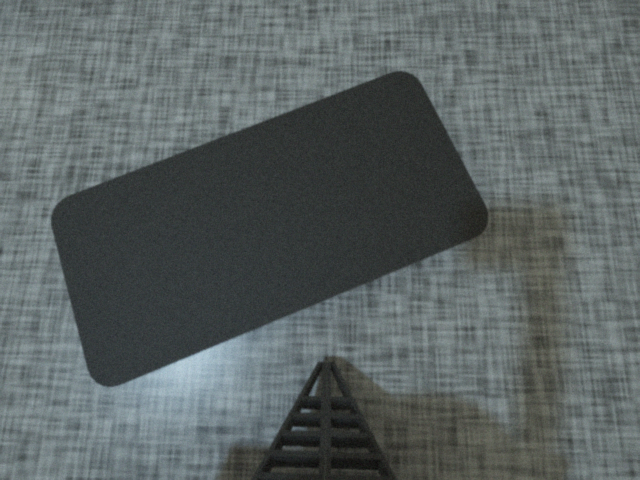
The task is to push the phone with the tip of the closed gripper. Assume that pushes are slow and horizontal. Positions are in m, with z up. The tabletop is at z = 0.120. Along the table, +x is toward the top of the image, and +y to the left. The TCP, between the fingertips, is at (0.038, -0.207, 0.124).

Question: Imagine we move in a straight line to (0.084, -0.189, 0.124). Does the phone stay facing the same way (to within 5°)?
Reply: Yes

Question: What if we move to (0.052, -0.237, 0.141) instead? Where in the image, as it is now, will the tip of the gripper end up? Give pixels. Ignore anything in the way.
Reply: (415, 331)
